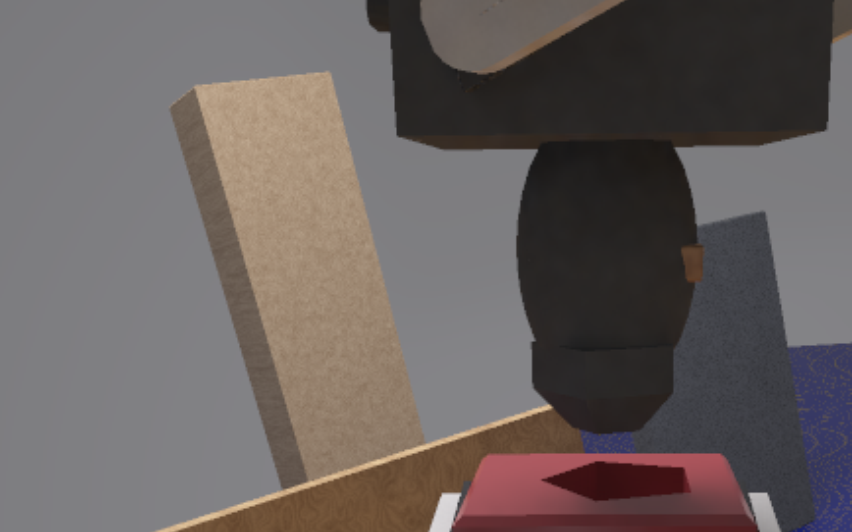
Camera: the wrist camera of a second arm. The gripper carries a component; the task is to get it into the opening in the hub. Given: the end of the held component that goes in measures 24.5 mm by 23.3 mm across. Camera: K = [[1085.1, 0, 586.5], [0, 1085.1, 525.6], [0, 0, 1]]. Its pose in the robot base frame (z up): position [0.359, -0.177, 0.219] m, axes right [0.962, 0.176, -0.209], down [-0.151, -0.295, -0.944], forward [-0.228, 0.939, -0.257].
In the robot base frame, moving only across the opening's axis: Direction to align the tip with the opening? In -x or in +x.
+x
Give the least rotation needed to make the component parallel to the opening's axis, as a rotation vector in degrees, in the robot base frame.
[0, 0, 0]
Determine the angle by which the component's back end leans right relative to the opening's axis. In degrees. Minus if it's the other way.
0
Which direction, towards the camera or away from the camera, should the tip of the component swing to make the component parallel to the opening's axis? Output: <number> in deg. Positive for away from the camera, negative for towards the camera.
0
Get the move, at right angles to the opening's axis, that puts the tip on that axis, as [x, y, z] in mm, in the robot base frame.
[2.0, 1.6, -0.4]
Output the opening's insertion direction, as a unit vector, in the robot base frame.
[-0.21, 0.00, -0.98]
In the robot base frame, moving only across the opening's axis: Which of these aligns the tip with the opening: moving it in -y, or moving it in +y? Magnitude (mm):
1.6 mm +y
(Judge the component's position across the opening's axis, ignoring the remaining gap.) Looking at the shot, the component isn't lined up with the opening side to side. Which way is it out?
Left
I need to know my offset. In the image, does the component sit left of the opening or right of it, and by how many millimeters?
Left of it, 2.3 mm
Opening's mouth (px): x=621, y=479
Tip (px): x=608, y=426
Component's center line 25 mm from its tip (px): x=607, y=278
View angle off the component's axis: 78 degrees
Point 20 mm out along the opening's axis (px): x=621, y=366
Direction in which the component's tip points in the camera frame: [0.01, 0.95, 0.30]
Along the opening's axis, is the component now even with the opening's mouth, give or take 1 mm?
No
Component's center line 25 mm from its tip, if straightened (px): x=608, y=278
